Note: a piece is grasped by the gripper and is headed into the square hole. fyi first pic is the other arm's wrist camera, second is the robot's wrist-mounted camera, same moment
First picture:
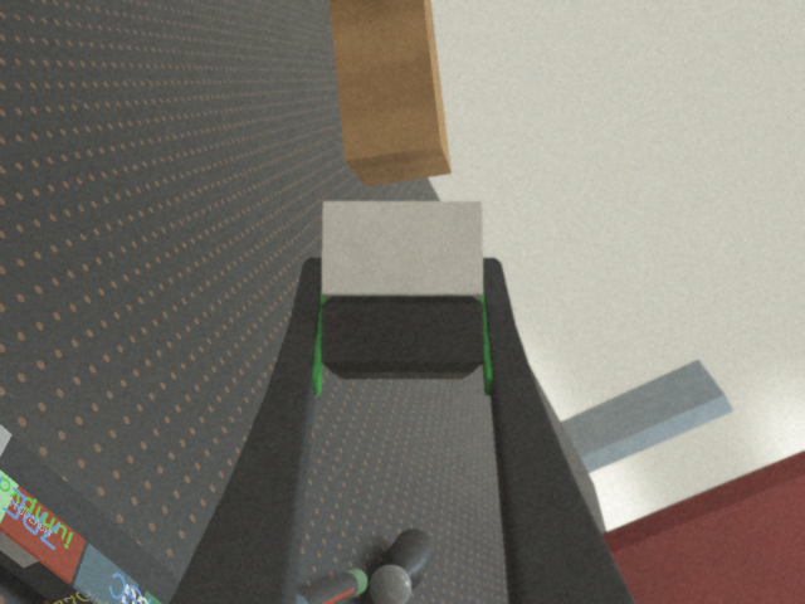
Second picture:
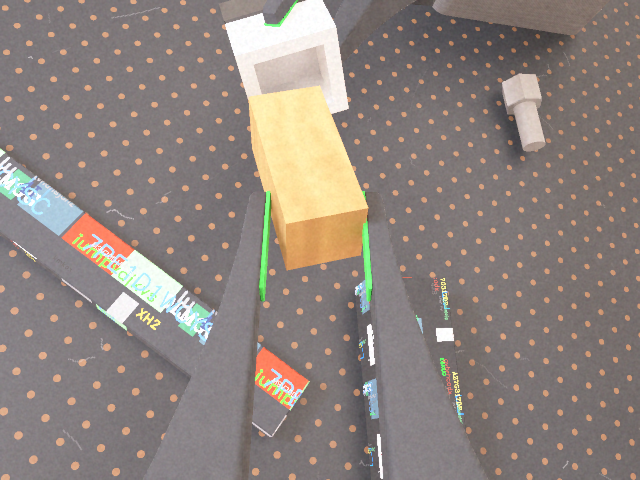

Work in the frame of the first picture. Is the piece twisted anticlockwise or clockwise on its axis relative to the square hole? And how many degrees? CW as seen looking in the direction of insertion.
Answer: 10 deg clockwise
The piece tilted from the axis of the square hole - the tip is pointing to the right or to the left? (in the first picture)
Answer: right
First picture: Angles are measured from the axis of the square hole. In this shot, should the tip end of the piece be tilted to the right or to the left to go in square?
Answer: It should be tilted to the left.
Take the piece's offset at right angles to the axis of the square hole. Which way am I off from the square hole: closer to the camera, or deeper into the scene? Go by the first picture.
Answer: Deeper into the scene.
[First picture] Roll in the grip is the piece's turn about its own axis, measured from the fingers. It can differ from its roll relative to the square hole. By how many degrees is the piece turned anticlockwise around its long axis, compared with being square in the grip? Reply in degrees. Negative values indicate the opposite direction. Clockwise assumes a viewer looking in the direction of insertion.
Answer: -2
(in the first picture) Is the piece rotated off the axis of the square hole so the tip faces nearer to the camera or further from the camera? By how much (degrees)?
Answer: 0 deg
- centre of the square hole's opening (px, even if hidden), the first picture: [402, 220]
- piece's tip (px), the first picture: [401, 167]
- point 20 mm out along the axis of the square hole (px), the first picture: [402, 116]
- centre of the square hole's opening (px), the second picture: [295, 84]
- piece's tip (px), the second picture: [284, 118]
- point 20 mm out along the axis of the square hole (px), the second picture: [313, 130]
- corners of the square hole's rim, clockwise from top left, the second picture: [253, 64], [323, 44], [333, 101], [269, 121]
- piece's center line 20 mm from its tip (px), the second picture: [304, 176]
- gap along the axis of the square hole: 11.9 mm
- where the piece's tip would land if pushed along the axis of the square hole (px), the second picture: [275, 91]
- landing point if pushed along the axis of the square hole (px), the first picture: [400, 227]
